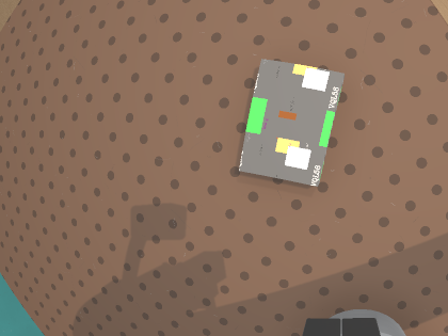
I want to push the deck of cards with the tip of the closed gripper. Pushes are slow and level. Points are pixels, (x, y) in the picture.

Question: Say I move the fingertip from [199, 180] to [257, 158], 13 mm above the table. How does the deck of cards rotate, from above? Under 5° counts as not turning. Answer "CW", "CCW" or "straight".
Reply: CCW
